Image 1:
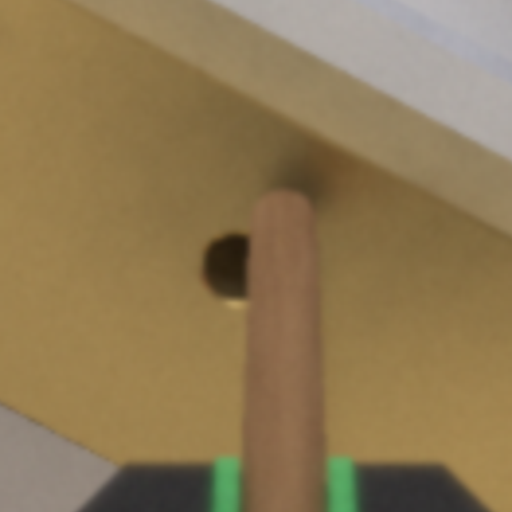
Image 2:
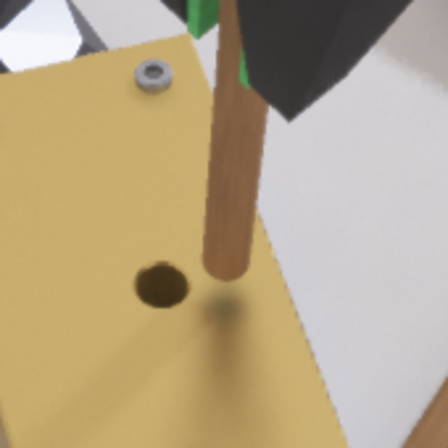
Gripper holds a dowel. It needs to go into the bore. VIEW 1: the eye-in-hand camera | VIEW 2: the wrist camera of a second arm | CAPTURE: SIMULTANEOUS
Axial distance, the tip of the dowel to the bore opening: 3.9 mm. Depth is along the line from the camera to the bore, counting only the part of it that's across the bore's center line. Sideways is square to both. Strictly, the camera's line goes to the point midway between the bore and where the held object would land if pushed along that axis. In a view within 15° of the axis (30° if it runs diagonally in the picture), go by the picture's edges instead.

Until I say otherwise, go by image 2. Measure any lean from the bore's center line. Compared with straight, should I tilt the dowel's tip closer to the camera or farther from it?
Closer to the camera.
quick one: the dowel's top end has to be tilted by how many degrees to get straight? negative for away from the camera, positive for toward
-10°
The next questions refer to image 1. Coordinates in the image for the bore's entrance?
(236, 268)
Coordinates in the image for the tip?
(283, 221)
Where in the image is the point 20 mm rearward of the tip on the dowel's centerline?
(283, 335)
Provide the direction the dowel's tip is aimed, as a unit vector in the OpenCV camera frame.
[0.00, -0.42, 0.91]
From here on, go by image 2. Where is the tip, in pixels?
(226, 259)
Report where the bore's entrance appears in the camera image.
(162, 284)
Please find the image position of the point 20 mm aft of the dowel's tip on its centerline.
(235, 163)
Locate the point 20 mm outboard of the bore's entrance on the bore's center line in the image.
(160, 158)
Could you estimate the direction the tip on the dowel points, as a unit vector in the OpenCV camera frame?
[0.00, 0.40, 0.92]
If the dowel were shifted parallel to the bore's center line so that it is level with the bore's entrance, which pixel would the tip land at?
(225, 282)
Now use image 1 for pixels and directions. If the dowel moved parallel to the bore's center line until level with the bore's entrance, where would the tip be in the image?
(291, 208)
